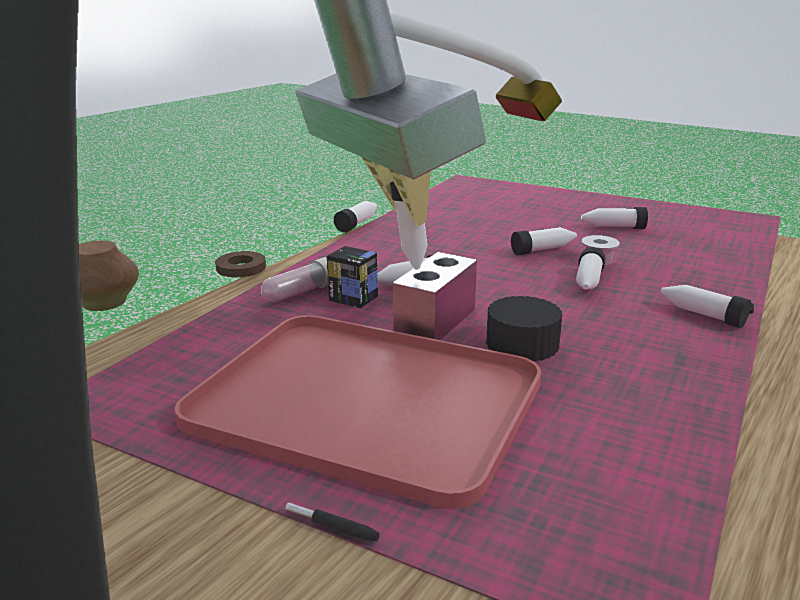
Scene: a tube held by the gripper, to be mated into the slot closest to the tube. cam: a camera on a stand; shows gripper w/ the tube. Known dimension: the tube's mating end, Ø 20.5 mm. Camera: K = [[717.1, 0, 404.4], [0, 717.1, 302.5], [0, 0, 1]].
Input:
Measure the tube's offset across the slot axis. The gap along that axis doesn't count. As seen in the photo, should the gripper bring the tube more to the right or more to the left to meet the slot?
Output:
It should bring it more to the right.
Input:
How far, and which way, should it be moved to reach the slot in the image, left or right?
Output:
7.5 mm right
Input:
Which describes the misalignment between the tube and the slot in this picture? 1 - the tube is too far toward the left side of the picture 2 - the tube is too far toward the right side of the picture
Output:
1
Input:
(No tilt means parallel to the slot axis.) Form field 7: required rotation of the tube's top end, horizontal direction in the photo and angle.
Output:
Right, 7°
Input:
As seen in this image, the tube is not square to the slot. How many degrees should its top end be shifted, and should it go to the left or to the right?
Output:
7 degrees, to the right
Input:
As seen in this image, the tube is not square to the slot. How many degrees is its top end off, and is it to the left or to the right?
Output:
7 degrees, to the left
